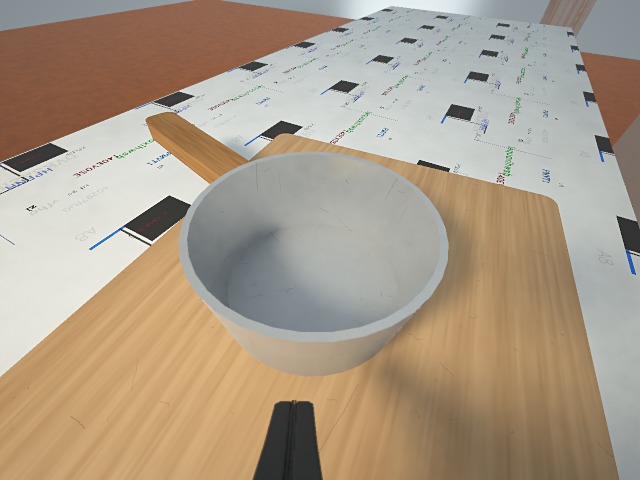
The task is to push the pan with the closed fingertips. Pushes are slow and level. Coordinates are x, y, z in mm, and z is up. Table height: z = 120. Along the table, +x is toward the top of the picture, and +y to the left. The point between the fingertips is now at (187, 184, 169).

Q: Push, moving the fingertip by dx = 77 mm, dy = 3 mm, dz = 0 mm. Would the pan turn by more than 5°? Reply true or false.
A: false
